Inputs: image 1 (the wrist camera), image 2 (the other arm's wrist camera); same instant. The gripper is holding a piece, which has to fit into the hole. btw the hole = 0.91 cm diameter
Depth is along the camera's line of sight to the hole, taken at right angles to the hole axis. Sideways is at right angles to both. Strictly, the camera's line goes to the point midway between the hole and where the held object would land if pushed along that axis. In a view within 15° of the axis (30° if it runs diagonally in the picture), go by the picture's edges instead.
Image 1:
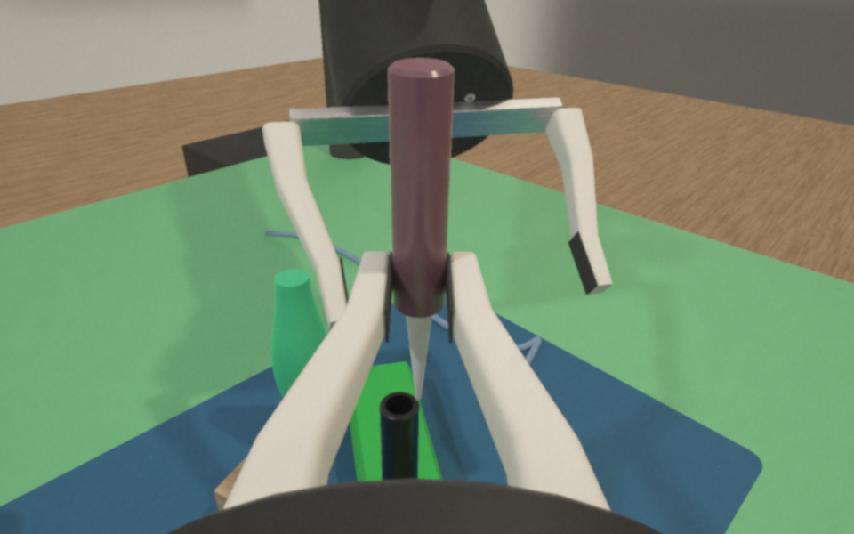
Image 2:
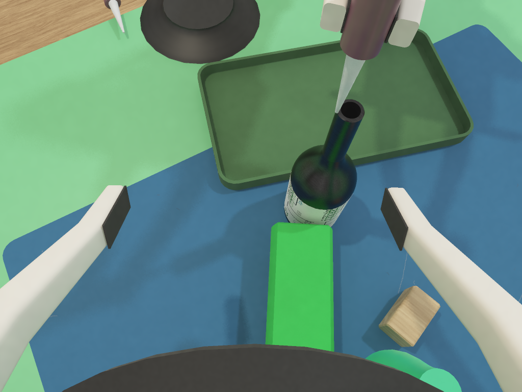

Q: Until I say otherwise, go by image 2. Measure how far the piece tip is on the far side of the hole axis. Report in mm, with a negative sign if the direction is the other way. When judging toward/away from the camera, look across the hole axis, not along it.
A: -3
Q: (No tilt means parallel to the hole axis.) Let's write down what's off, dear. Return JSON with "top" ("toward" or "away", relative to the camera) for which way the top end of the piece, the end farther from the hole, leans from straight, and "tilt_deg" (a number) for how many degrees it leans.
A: {"top": "away", "tilt_deg": 3}
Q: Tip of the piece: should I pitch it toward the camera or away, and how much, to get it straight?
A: Away, 3°
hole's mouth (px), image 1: (399, 404)
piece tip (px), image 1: (418, 398)
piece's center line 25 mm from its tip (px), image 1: (418, 338)
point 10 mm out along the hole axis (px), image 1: (399, 380)
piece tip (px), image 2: (336, 111)
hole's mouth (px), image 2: (350, 110)
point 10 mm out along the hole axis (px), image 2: (356, 96)
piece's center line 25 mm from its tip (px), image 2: (350, 71)
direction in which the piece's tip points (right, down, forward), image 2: [-0.04, 0.42, 0.91]
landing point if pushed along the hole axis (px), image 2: (336, 112)
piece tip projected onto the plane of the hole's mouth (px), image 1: (418, 398)
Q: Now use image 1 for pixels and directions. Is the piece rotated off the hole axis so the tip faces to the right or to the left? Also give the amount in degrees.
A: 0°
